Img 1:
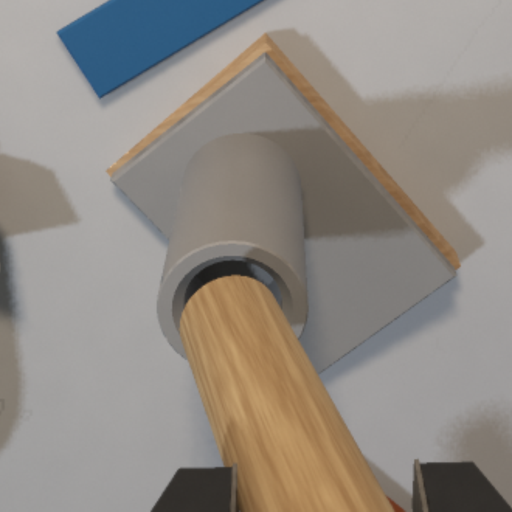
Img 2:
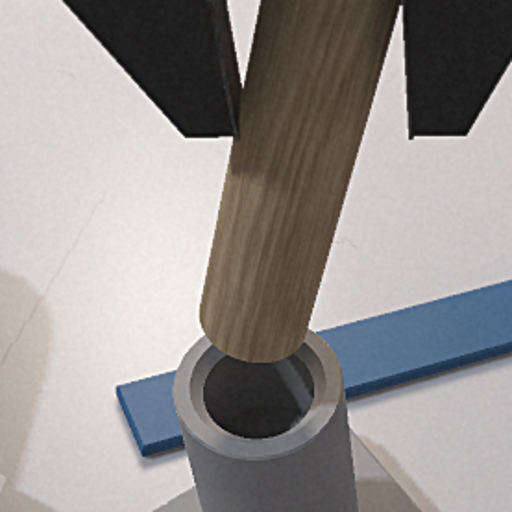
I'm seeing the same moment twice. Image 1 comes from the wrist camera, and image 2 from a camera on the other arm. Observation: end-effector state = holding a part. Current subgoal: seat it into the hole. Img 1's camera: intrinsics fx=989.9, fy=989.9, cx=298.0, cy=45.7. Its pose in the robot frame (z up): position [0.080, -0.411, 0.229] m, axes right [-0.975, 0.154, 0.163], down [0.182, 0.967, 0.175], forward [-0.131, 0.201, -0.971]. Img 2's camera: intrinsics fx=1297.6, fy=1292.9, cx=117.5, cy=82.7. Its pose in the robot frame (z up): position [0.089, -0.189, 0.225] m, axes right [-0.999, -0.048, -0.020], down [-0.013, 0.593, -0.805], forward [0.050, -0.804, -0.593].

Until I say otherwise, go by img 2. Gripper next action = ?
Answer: Tilt the part's tail end 15° left, pivoting on its tip. Shift the part 1 mm left and 4 mm toward the camera. Then guide it straight in.
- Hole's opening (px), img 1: (232,310)
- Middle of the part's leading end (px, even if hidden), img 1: (227,317)
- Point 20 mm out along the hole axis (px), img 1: (227,376)
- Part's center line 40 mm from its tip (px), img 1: (290,458)
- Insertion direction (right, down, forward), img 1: [-0.02, -0.29, 0.96]
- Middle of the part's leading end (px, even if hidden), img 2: (251,326)
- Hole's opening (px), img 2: (257,383)
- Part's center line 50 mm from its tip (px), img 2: (307,92)
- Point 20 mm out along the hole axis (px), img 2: (242,306)
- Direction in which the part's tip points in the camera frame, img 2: [-0.09, 0.76, 0.65]
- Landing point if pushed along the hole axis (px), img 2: (257,361)
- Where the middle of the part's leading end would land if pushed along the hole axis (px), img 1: (229,288)
